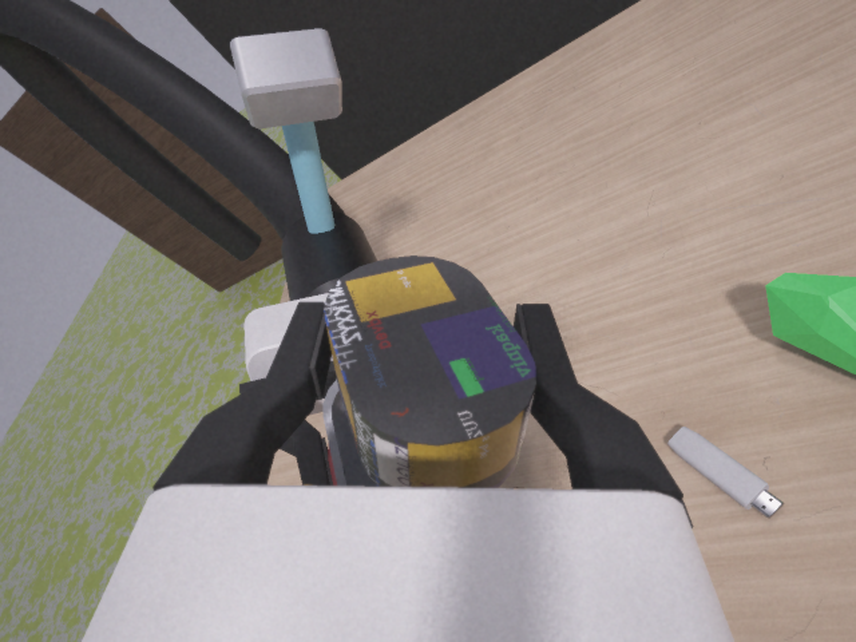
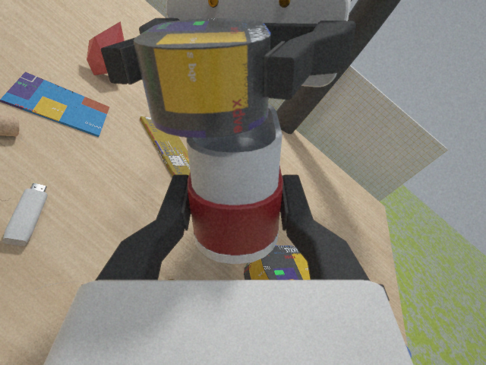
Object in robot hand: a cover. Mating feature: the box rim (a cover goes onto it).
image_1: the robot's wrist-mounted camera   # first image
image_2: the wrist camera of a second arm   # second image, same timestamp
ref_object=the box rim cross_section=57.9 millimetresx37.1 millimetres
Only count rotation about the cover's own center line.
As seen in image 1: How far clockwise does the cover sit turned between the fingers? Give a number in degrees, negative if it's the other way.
-20.9
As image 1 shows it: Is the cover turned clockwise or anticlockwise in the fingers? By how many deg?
anticlockwise, 20.9°
